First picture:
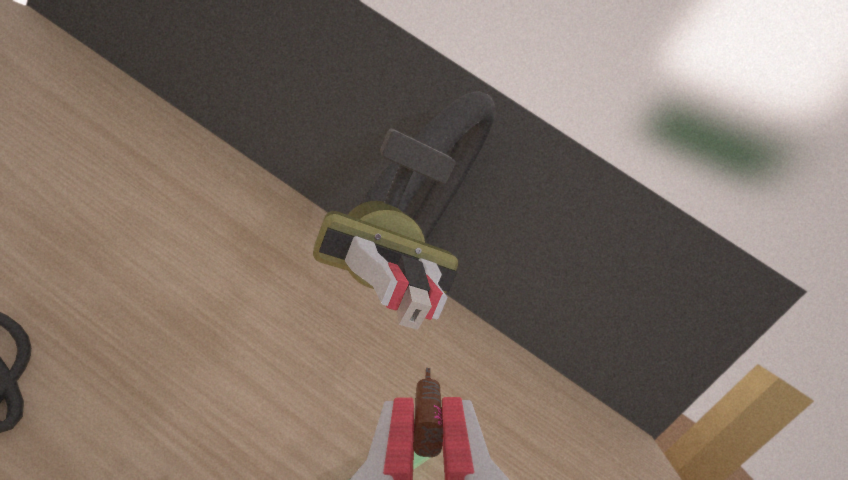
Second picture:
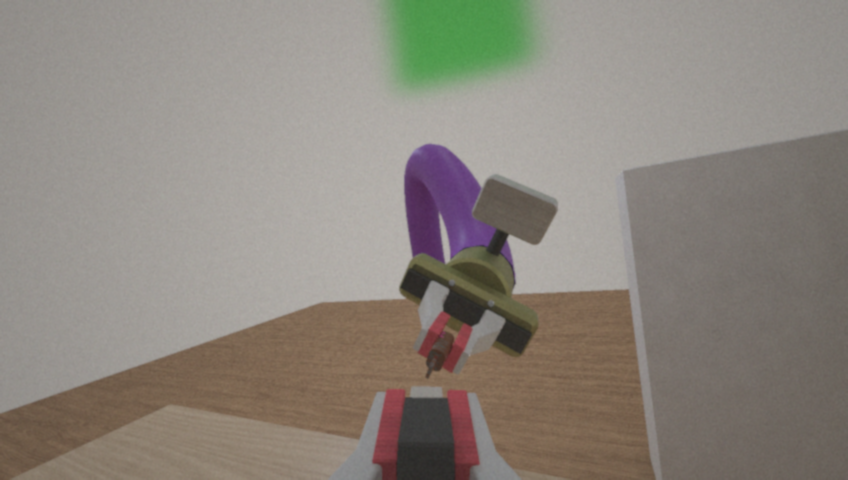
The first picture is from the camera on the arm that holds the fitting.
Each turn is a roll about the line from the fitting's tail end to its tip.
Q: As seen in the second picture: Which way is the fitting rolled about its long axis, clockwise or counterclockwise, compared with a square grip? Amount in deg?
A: counterclockwise, 6°
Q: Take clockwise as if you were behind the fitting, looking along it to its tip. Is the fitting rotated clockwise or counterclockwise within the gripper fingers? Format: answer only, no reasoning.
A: clockwise
